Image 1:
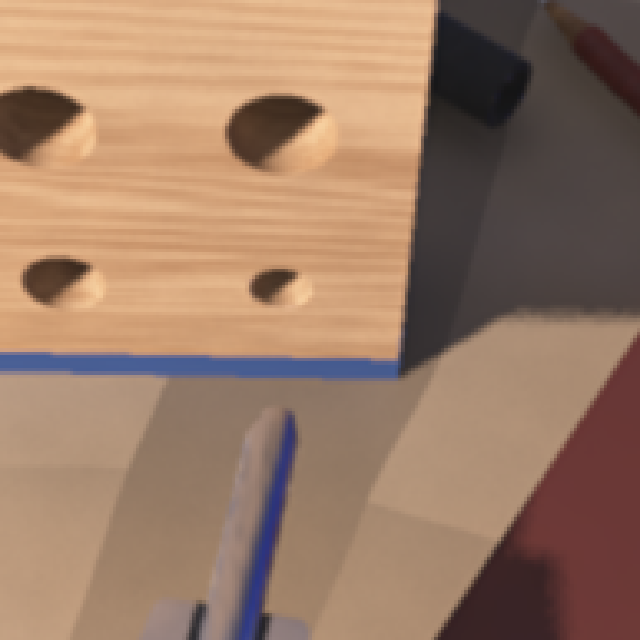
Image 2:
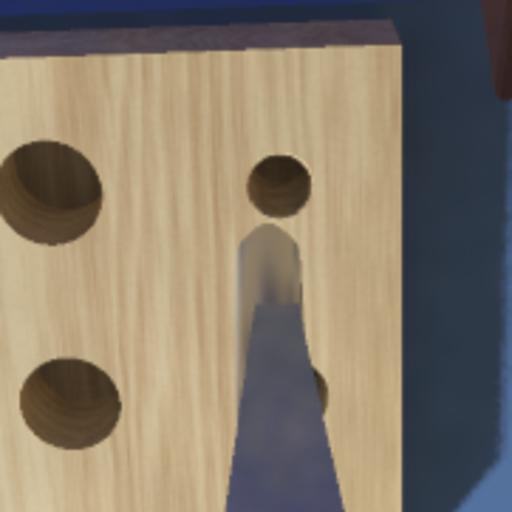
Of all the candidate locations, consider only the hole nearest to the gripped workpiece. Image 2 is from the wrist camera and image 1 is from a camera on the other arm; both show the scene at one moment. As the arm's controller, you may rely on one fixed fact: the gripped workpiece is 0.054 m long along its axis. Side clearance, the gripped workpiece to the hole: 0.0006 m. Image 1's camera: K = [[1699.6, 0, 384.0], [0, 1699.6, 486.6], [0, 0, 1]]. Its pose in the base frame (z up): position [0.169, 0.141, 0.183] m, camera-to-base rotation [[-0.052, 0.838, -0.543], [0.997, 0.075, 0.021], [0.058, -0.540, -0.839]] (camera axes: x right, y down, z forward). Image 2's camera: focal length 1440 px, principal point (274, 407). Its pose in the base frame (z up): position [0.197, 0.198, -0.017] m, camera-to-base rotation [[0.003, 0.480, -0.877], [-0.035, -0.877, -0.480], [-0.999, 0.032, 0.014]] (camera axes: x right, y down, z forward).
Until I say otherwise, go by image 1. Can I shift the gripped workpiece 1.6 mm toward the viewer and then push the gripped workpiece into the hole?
No. That move goes the wrong way. Swing the gripped workpiece's rear end 10° to the right, pivoting on its tip. Move the gripped workpiece 1.6 mm away from the viewer. Then push it straight in.
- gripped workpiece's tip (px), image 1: (279, 414)
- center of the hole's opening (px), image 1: (280, 289)
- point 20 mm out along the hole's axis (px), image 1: (278, 396)
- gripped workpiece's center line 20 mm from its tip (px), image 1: (252, 534)
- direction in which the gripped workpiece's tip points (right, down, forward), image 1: [0.15, -0.83, 0.53]
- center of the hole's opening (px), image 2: (280, 185)
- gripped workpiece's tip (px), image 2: (268, 238)
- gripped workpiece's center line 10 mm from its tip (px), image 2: (269, 278)
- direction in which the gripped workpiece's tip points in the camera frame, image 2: [-0.02, -0.57, 0.82]
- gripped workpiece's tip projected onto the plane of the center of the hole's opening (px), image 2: (268, 184)
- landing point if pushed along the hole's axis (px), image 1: (282, 282)

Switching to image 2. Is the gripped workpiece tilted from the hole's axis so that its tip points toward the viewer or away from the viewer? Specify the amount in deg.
10° toward

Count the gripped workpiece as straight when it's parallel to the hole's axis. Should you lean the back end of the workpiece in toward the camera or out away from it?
toward
